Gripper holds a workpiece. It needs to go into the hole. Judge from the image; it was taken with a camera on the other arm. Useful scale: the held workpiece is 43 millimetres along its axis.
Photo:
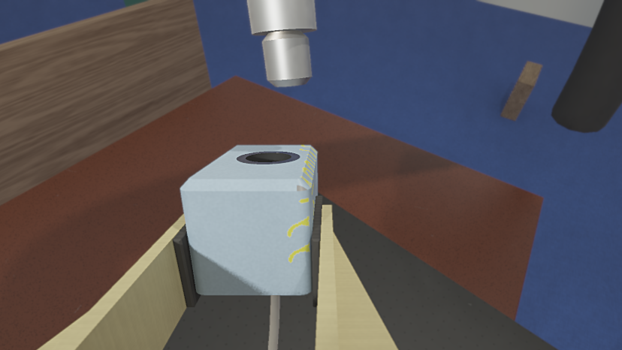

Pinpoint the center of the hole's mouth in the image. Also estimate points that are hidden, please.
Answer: [268, 157]

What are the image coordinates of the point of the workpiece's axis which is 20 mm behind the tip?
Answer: [281, 7]

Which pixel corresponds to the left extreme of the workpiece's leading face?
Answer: [275, 86]

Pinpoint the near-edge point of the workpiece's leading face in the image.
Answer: [291, 86]

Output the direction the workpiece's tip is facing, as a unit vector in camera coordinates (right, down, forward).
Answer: [0.07, 0.92, 0.39]

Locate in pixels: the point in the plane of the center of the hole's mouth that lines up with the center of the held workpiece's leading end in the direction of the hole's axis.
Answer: [293, 153]

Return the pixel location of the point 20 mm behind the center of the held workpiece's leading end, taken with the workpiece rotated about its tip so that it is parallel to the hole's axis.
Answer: [287, 8]

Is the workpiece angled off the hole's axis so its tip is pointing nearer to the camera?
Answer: No

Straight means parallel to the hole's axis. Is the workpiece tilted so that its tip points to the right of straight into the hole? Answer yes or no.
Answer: yes

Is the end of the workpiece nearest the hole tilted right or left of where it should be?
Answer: right
